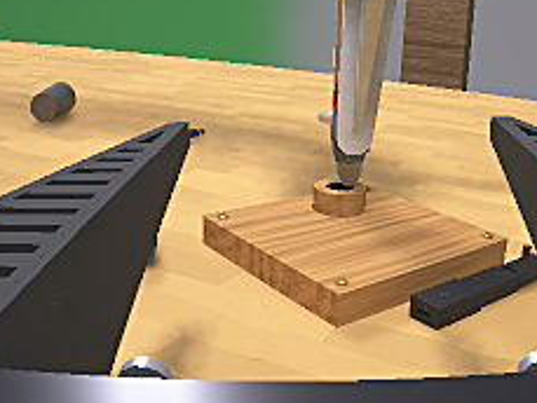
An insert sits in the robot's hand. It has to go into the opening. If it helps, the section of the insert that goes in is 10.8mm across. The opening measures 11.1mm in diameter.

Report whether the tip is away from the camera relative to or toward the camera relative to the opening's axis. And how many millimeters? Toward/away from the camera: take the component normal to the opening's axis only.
Unclear from this view: somewhere between 3 mm toward and 10 mm away. A closer look or another angle would help.
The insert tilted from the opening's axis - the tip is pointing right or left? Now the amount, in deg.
right, 4.0°
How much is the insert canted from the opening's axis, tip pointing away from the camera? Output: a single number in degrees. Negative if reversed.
-2.8
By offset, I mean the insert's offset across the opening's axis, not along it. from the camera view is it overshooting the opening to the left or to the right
to the right
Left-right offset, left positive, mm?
-4 mm
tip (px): (349, 185)
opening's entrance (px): (340, 186)
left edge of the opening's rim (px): (326, 185)
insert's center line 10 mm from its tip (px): (349, 160)
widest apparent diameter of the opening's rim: 28 px
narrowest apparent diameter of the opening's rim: 8 px
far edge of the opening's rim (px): (340, 182)
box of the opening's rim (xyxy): [326, 182, 354, 190]
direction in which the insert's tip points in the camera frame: [0.00, 0.98, 0.19]
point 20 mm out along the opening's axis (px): (343, 136)
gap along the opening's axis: 0 mm
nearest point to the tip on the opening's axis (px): (340, 185)
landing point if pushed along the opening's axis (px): (349, 185)
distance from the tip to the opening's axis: 4 mm
